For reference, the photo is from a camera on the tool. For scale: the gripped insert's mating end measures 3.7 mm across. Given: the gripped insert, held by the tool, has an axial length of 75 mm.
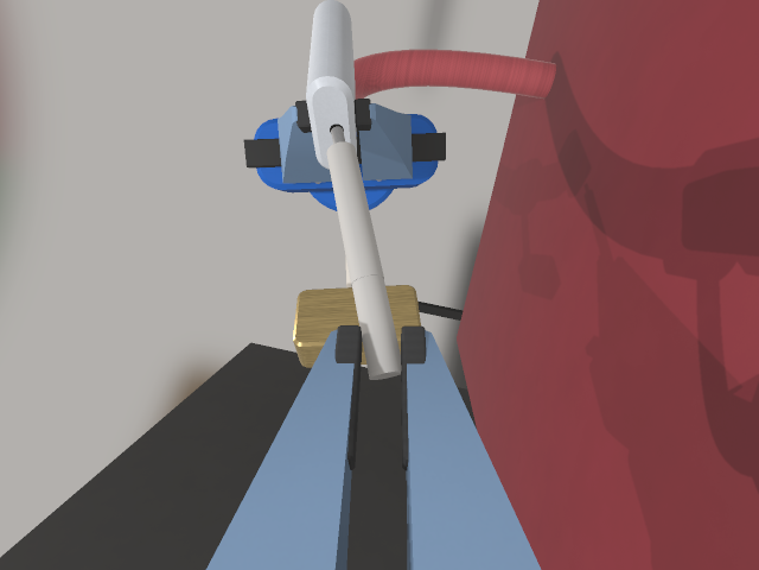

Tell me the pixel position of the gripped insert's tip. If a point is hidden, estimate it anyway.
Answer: [336, 130]
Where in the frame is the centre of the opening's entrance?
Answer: [336, 130]
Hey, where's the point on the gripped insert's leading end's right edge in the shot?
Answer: [342, 130]
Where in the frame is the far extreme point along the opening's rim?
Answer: [336, 136]
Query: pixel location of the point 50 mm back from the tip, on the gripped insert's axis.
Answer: [367, 278]
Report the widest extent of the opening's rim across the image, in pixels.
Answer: 13 px
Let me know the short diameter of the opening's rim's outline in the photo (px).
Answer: 11 px
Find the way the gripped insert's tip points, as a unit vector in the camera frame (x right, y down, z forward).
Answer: [-0.20, -0.91, 0.36]
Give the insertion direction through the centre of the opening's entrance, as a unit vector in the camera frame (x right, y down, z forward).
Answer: [-0.06, -0.82, 0.56]
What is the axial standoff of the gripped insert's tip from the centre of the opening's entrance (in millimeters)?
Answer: 6 mm
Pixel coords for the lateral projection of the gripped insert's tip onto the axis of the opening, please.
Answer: [336, 142]
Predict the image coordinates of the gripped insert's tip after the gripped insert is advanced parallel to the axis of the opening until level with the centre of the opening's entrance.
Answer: [337, 118]
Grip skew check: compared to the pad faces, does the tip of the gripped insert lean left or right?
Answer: left
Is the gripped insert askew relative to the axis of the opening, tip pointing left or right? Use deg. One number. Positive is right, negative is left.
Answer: -9.7
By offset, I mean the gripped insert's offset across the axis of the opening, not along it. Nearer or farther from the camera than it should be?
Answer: nearer
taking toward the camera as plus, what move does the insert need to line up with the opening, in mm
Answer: -4 mm
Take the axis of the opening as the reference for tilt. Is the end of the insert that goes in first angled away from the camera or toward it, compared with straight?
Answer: toward
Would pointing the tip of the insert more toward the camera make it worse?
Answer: Yes
